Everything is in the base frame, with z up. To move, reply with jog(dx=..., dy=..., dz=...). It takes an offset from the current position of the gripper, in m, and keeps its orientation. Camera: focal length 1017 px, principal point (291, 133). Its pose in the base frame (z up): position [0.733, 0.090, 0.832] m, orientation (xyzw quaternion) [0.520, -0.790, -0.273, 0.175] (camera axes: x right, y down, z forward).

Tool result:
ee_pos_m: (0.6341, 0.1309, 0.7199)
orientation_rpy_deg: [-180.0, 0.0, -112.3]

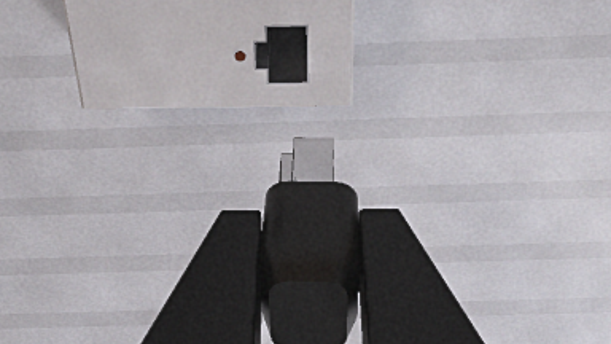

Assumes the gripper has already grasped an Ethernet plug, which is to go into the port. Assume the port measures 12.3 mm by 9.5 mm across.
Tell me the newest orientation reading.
[-180.0, 0.0, -112.3]
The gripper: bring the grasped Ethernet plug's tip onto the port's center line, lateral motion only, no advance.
jog(dx=0.0070, dy=0.0022, dz=0.0000)
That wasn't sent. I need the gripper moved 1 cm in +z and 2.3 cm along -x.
jog(dx=-0.0230, dy=0.0000, dz=0.0100)
